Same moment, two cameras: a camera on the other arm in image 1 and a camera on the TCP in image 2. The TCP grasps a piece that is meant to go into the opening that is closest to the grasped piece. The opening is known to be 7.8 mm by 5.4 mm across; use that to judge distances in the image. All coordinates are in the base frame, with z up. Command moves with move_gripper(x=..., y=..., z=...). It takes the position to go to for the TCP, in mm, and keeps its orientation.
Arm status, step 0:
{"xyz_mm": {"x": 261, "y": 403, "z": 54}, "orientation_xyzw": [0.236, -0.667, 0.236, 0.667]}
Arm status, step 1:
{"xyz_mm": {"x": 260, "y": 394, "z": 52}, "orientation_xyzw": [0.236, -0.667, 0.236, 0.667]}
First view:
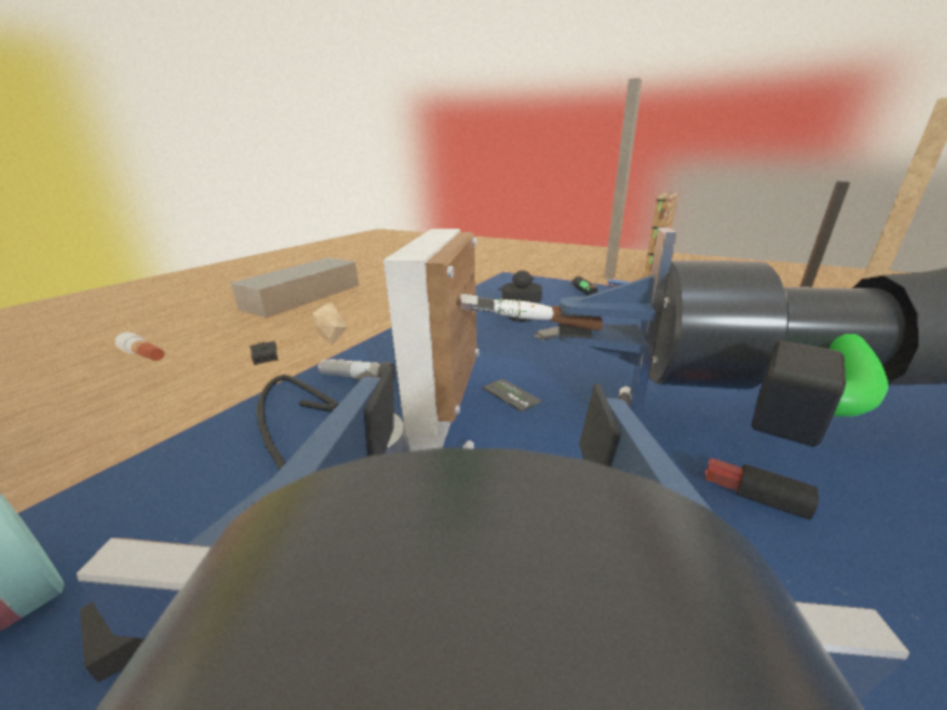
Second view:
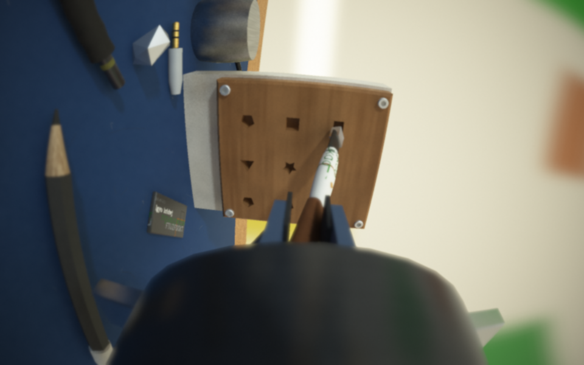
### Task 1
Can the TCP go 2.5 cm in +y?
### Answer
move_gripper(x=260, y=419, z=52)

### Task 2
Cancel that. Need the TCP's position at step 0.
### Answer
{"x": 261, "y": 403, "z": 54}
